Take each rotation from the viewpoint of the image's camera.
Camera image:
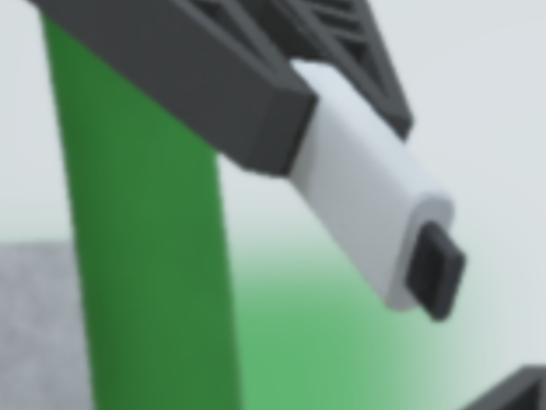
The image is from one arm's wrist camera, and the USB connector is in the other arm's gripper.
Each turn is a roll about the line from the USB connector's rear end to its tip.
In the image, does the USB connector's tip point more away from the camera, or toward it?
toward
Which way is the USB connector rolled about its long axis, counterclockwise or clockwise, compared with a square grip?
counterclockwise
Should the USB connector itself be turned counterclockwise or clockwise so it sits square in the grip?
clockwise
